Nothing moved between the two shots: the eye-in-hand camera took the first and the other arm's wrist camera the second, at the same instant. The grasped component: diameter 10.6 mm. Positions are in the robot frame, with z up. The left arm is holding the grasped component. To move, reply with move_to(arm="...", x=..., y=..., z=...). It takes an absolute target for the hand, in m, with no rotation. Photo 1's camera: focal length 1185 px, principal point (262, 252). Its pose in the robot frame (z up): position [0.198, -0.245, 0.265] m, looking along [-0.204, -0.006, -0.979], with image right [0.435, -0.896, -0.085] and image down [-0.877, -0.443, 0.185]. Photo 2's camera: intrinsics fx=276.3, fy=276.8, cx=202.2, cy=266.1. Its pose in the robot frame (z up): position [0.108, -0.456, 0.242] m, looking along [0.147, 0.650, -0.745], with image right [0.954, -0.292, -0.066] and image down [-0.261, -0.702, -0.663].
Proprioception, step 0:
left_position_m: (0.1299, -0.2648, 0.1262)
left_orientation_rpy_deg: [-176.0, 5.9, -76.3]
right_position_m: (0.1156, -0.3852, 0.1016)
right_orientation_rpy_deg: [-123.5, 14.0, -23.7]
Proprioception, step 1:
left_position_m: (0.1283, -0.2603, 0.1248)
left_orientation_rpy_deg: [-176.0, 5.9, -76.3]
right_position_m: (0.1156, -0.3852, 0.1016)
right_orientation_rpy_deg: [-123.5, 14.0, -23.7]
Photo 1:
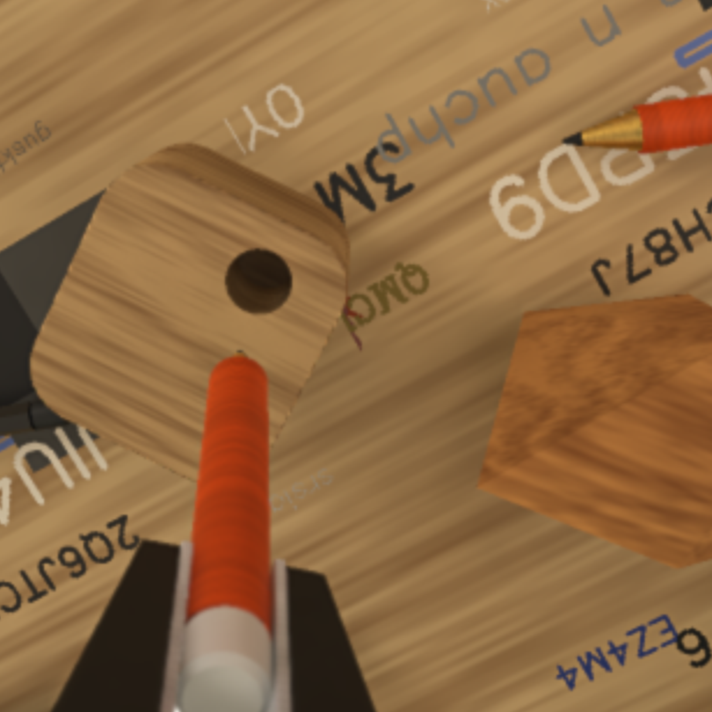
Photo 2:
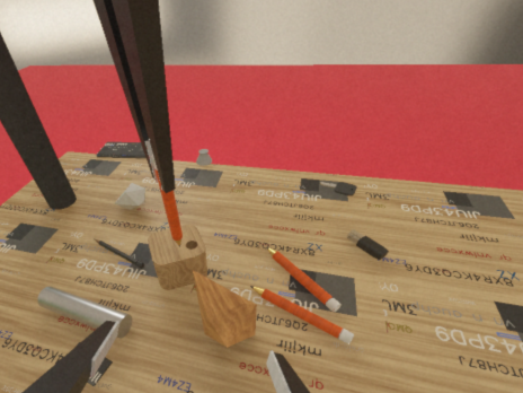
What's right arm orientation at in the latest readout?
[-123.5, 14.0, -23.7]
